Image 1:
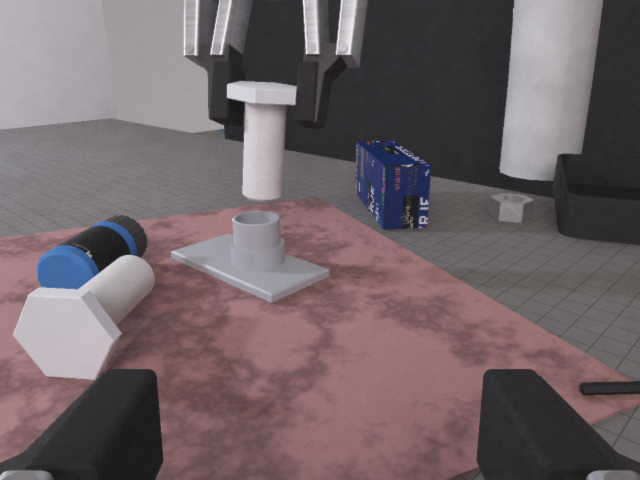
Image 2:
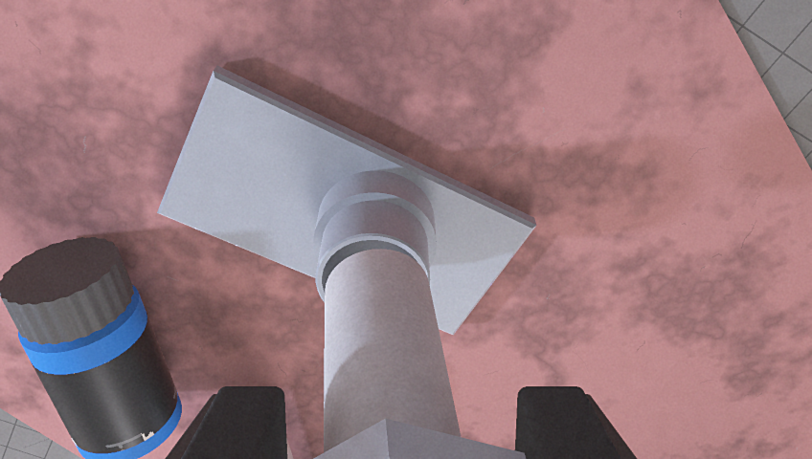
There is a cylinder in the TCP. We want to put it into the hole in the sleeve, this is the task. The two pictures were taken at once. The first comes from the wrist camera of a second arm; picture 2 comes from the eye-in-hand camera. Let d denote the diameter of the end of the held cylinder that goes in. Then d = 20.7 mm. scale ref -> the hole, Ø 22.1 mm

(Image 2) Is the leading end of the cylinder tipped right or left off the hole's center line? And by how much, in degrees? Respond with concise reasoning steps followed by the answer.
Leading end at (376, 285)
30 mm back along its center line: (388, 398)
If it were straight, that would be at (371, 399)
The difference has a component of 16.8 px right
At about 6.19 px/mm, that's 16.8 / 6.19 = 2.7 mm
Its tail end leans asin(2.7 / 30) = 5° that way, so its leading end points left
So: left, 5°
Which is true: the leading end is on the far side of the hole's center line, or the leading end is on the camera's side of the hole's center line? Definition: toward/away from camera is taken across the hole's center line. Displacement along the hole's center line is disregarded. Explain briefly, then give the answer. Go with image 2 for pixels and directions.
Image 2: leading end at (376, 285), hole at (372, 282)
Image 1: leading end at (262, 197), hole at (256, 217)
Let g be the gap along the axis, d the offset away from image 2's camera, and s the offset to the right in image 2
s ≈ 0.9 mm
In image 2 it looks 0.7 mm out along the axis: 0.61 g + 0.8 d = 0.7
In image 1 it looks 10.6 mm out along the axis: 0.95 g - 0.27 d - 0.13 s = 10.6
Solving: g = 9.5 mm, d = -6.4 mm
So: camera's side
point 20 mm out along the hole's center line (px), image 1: (254, 180)
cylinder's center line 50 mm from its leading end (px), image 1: (266, 101)
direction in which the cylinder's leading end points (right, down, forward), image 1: [-0.08, 0.93, 0.37]
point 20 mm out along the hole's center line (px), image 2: (369, 345)
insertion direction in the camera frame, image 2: [0.00, -0.53, 0.85]
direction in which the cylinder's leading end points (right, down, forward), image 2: [-0.09, -0.53, 0.84]
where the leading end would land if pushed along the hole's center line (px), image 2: (378, 258)
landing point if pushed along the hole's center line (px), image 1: (262, 214)
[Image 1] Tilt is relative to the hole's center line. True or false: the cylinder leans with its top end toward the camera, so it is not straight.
True
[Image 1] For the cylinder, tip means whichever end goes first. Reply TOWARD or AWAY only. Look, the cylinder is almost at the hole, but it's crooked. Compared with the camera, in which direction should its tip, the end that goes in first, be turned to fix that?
TOWARD
